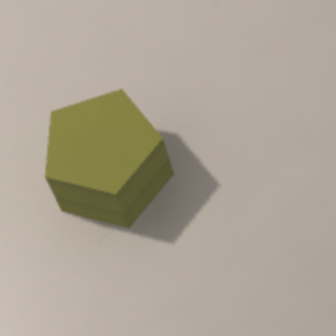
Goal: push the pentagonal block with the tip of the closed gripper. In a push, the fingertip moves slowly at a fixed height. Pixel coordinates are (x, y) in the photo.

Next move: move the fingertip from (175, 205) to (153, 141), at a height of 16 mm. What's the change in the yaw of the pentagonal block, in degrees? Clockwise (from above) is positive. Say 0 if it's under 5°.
-31
